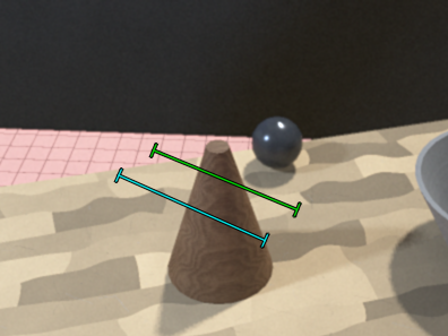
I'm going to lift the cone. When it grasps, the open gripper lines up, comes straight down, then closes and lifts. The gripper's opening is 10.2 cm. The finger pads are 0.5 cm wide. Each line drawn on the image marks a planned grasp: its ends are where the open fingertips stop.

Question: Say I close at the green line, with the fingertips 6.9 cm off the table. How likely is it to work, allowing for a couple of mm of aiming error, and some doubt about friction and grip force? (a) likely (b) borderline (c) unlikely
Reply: a
